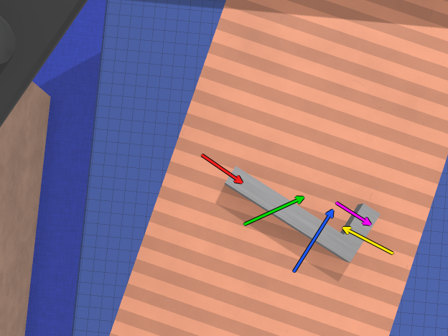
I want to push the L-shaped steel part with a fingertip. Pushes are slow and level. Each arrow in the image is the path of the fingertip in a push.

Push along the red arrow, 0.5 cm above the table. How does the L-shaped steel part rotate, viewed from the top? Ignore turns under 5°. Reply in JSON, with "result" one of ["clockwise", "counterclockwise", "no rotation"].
{"result": "no rotation"}
